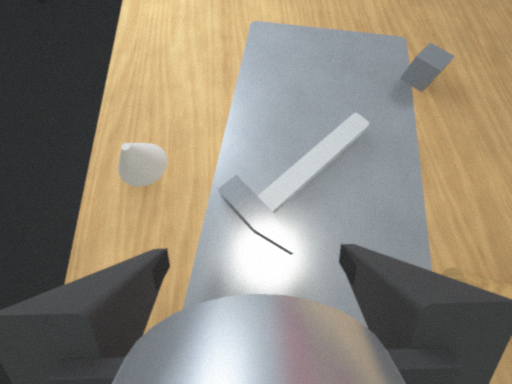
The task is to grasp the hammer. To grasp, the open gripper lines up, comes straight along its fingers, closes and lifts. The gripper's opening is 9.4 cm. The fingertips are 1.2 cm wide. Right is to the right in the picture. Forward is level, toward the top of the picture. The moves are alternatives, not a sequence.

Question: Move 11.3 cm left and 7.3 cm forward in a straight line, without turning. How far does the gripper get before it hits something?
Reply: All the way

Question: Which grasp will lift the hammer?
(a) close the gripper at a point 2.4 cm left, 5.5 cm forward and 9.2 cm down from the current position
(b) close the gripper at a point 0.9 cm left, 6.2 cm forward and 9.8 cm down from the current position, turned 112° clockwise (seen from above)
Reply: (b)

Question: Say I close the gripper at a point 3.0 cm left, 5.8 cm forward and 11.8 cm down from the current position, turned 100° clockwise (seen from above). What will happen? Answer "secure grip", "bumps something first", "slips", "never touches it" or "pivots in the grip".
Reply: bumps something first

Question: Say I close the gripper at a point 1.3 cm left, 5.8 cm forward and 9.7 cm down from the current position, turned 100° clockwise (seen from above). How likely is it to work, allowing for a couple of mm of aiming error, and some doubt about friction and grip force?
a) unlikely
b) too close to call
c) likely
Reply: c

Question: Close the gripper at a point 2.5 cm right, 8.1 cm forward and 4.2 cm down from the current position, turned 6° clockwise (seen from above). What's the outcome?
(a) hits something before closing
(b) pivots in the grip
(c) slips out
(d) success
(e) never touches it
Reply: e

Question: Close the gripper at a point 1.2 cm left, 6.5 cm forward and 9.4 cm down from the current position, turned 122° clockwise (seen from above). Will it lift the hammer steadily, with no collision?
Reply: Yes.

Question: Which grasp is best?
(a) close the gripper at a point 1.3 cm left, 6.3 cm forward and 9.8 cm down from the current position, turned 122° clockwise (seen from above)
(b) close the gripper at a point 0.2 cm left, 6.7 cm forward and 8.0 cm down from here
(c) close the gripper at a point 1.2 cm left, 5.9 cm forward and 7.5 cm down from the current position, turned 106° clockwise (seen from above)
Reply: (a)
